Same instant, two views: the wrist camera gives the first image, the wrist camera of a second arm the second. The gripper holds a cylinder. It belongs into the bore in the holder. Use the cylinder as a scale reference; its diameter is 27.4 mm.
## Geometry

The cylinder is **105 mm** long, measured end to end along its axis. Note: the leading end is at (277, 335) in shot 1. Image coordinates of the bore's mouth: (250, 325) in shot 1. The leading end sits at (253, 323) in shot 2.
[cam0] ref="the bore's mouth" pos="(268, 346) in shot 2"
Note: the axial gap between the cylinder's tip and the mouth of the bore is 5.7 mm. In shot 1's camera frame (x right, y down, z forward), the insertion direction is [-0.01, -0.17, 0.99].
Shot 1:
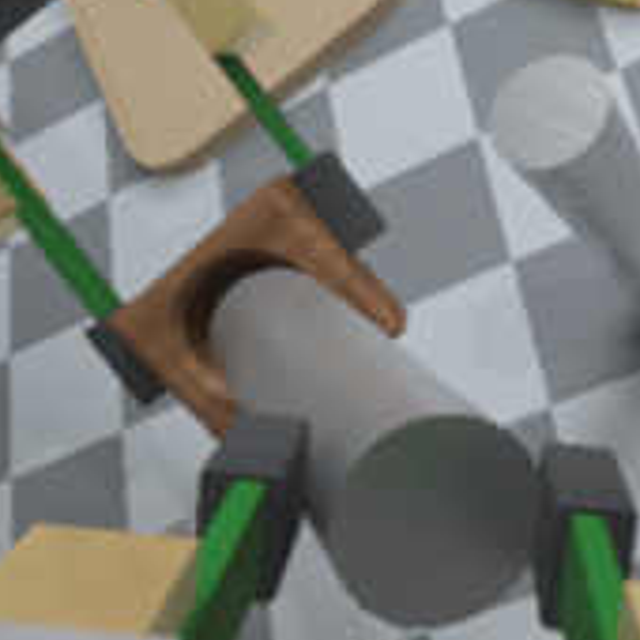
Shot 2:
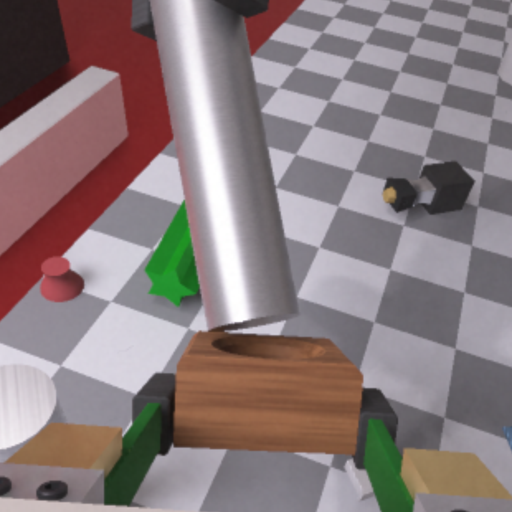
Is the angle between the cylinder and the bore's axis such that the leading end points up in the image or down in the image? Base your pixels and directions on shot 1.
Up
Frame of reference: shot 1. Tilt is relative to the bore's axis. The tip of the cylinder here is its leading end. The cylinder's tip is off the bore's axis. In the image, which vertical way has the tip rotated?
Up
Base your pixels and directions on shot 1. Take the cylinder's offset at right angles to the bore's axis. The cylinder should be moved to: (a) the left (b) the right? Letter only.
a
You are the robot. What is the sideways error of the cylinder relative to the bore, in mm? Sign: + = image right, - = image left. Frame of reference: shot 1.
+7 mm
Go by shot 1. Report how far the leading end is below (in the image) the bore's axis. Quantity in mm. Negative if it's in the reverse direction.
1
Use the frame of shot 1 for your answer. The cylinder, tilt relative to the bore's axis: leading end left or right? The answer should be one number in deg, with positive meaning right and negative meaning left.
-19
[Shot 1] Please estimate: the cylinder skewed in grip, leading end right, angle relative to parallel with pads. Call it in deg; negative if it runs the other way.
-19
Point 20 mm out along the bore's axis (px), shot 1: (231, 345)
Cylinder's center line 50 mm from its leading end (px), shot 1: (334, 400)
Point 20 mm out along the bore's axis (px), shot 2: (273, 276)
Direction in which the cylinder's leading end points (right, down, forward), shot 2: [0.18, 0.98, -0.07]
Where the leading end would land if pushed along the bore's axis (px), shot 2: (252, 342)
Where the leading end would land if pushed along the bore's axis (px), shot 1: (282, 330)
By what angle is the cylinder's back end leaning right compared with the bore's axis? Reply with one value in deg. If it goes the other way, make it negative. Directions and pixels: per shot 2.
-14
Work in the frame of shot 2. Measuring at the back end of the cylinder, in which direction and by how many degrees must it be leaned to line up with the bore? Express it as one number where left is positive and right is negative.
-14°
